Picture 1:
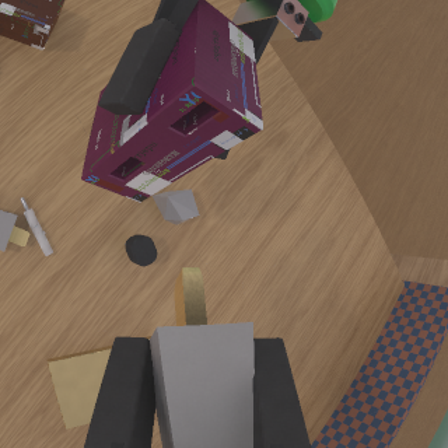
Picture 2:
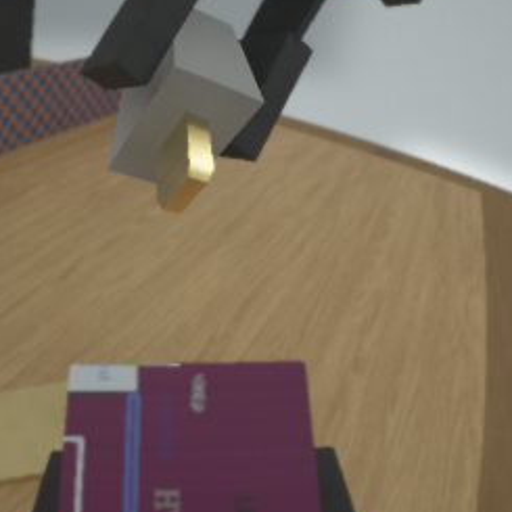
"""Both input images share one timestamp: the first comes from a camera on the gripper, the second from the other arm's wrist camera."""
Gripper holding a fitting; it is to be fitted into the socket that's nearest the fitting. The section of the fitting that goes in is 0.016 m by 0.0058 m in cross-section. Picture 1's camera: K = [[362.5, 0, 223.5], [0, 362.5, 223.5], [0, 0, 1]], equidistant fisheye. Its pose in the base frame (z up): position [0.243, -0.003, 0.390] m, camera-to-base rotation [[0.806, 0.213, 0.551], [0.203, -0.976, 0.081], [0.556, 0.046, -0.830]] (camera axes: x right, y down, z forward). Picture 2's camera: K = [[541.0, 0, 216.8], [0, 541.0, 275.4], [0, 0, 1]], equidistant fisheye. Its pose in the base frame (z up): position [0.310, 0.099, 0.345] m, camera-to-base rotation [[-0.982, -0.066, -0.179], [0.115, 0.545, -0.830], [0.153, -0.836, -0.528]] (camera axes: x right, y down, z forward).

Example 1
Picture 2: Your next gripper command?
Swing the fitting's tail end 3.0 deg to the right and 3.7 deg further from the camera, pivoting on its tip. Turn it 29.9 deg clockwise, as seen from its tail end. Shift the fitting 6.1 mm to the right and 9.0 mm nearer to the camera. Then push it straight in.

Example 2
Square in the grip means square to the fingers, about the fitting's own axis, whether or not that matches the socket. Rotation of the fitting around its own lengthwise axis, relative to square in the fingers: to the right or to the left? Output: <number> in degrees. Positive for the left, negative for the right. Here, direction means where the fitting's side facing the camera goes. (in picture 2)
12.9
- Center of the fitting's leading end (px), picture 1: (186, 274)
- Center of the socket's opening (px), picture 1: (194, 120)
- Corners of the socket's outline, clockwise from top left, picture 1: (169, 127), (203, 102), (219, 112), (185, 136)
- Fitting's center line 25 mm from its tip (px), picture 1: (193, 357)
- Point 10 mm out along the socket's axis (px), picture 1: (193, 143)
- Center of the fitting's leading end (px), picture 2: (184, 196)
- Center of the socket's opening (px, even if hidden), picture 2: (220, 393)
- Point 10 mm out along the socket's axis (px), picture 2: (218, 338)
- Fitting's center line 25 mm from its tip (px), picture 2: (180, 119)
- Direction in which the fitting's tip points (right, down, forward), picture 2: [0.08, 0.86, -0.50]
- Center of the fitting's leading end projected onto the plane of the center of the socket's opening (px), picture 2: (184, 412)
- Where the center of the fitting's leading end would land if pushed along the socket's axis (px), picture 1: (189, 139)

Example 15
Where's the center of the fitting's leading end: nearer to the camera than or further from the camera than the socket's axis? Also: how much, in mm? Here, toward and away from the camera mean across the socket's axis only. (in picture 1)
10.8 mm further
